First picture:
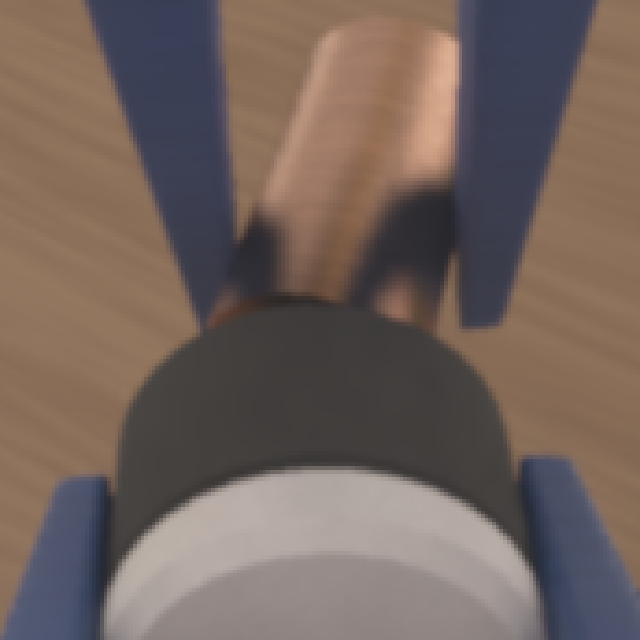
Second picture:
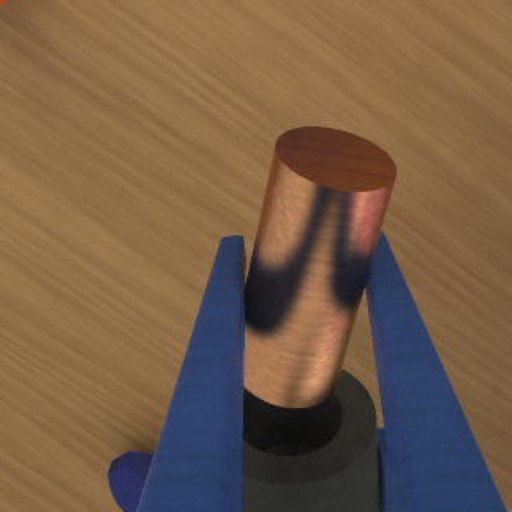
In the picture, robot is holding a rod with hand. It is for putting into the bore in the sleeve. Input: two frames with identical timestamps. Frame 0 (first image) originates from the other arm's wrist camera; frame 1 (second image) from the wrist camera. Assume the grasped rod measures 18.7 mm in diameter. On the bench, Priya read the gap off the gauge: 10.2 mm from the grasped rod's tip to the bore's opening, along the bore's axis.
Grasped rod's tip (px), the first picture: x=307, y=378
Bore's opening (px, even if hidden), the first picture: x=312, y=462
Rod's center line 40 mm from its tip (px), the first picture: x=391, y=102
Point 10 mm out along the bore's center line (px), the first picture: x=308, y=380
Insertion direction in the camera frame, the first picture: [-0.02, 0.49, -0.87]
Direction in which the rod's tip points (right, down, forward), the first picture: [-0.26, 0.57, -0.78]
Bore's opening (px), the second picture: x=288, y=413
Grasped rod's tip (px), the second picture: x=284, y=364
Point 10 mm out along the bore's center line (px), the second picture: x=284, y=365
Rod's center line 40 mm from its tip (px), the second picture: x=334, y=163
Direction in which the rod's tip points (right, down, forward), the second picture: [-0.16, 0.91, 0.38]
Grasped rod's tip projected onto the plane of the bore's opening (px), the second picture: x=288, y=413
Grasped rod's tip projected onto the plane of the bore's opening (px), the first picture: x=312, y=462
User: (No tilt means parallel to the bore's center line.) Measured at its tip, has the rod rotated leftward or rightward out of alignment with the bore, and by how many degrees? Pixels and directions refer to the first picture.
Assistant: Leftward, 14°
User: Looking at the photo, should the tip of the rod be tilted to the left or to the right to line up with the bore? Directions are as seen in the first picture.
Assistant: To the right.
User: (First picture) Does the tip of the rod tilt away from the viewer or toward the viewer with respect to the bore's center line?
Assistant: Away
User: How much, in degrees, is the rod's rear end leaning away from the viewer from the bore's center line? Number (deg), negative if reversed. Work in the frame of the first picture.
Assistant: -5
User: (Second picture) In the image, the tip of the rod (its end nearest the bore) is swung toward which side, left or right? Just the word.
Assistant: left
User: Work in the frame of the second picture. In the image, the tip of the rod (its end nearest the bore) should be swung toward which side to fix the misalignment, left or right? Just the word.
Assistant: right
